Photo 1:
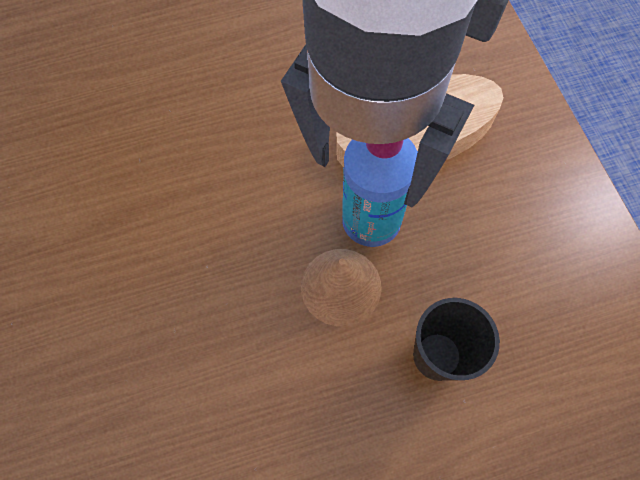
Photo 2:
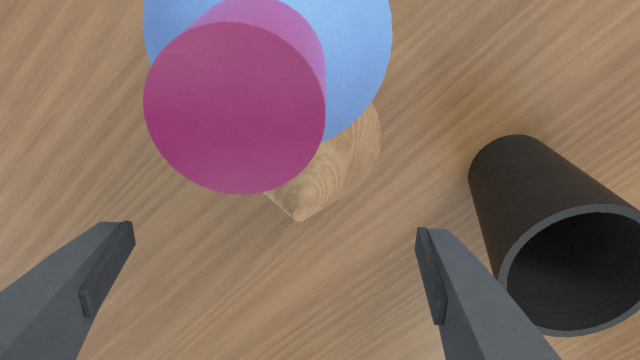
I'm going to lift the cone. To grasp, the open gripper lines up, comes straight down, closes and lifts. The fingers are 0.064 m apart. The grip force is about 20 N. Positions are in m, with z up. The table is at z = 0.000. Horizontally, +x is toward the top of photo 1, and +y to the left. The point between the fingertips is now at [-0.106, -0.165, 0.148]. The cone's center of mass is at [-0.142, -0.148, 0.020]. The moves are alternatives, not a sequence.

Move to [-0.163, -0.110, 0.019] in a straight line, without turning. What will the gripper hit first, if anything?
The bottle

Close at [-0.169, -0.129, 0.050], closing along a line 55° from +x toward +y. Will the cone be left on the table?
Yes

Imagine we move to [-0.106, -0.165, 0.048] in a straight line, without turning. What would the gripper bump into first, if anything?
The bottle

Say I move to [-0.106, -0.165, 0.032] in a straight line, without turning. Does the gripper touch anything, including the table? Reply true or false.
true
